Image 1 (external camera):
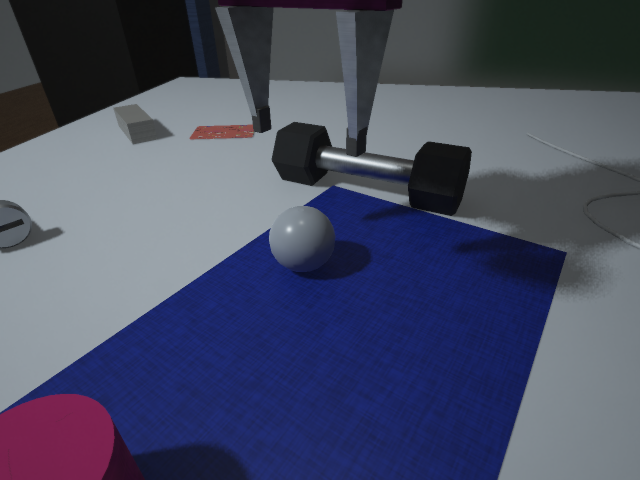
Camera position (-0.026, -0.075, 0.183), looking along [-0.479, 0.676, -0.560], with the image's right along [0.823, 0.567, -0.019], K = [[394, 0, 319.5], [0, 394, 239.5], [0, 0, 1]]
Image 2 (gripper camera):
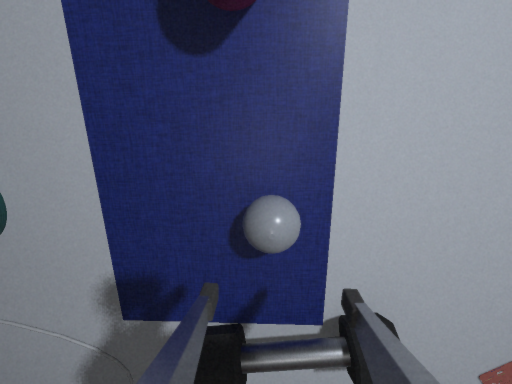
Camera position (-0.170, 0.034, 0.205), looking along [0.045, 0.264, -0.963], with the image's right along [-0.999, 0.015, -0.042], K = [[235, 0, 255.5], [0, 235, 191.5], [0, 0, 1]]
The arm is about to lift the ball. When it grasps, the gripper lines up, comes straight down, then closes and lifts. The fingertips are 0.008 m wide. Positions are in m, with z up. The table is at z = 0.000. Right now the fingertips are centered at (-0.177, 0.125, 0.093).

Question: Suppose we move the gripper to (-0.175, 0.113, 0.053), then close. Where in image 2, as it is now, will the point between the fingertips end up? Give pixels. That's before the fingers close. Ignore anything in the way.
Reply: (273, 241)

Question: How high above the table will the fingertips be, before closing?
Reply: 0.053 m

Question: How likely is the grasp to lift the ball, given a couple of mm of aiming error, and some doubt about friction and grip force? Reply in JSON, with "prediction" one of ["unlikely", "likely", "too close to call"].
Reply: {"prediction": "unlikely"}

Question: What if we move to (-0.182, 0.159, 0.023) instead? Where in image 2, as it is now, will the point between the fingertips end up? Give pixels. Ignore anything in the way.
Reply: (280, 272)

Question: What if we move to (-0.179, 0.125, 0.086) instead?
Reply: (281, 285)

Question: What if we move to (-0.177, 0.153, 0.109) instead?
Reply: (280, 360)

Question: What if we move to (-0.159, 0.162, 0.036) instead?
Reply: (254, 284)

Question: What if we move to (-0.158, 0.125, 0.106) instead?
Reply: (243, 310)

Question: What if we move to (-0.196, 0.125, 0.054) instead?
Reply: (302, 257)

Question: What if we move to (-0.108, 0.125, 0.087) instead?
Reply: (164, 285)

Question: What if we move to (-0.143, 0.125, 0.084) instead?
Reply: (222, 282)
